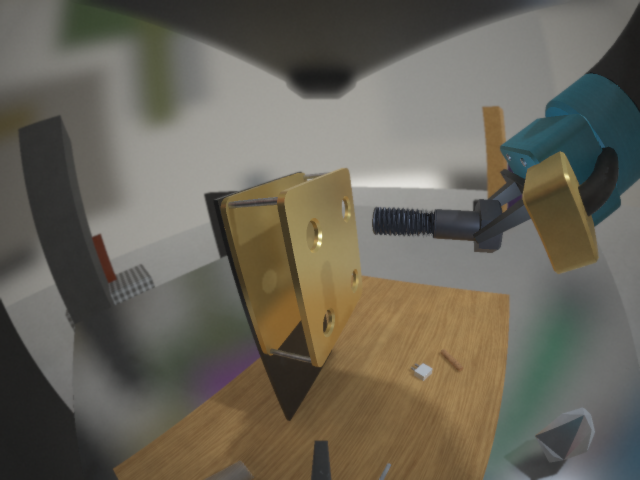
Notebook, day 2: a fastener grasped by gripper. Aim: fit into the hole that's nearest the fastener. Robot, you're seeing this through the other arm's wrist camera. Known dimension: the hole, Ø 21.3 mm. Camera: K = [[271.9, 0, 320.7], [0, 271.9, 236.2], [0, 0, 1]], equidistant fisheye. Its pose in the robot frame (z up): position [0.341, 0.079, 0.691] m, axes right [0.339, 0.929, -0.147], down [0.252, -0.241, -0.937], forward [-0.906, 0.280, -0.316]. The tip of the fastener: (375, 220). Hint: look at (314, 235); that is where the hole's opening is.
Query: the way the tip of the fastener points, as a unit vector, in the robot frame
[-0.69, -0.72, 0.06]
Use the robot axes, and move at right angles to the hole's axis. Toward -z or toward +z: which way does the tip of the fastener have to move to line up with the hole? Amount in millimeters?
-z, 6.8 mm
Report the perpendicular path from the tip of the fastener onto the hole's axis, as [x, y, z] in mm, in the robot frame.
[7.5, -7.2, -6.8]
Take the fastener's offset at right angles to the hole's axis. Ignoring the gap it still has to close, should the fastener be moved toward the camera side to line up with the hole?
Yes
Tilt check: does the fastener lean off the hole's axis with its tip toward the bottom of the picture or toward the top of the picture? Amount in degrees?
up, 3.5 deg
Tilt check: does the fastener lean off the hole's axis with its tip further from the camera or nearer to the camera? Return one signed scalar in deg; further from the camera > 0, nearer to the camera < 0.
-1.1
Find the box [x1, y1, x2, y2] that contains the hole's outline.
[307, 220, 320, 250]
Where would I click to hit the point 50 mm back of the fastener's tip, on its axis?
(448, 224)
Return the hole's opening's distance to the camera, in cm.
19.4 cm
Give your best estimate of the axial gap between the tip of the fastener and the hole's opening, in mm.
42.4 mm
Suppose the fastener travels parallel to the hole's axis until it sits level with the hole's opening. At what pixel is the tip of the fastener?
(319, 221)
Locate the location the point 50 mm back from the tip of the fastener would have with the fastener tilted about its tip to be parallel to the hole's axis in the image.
(448, 219)
